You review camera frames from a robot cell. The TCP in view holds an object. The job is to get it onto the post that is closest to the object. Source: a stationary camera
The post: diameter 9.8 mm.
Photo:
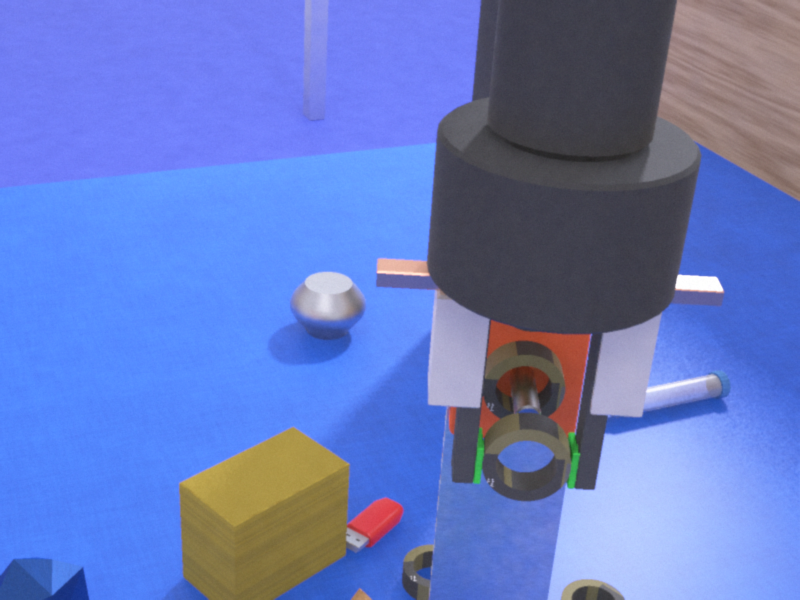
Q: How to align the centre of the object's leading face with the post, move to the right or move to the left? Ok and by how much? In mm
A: Right, 2.6 mm

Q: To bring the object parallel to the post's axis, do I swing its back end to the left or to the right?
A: Right

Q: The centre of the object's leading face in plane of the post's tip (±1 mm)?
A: No

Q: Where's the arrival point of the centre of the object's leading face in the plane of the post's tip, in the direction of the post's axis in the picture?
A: [523, 435]

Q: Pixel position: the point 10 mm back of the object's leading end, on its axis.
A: [526, 464]

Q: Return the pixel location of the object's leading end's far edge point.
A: [530, 482]

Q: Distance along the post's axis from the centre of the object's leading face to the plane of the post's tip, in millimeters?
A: 8.0 mm

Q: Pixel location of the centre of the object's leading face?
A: [525, 448]

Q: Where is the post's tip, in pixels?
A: [528, 417]

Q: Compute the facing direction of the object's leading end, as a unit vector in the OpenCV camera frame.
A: [0.06, -0.47, 0.88]

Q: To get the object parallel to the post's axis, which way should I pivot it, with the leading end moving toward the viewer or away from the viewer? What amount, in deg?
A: Toward, 0.7 deg

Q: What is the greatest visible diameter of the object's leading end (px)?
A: 87 px

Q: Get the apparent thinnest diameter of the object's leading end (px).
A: 71 px

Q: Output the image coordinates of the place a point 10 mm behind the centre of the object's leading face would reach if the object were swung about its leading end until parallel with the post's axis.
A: [527, 464]

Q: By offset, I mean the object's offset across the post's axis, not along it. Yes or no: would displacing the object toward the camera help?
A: Yes

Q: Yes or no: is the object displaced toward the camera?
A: No

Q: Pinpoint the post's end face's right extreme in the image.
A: [539, 416]
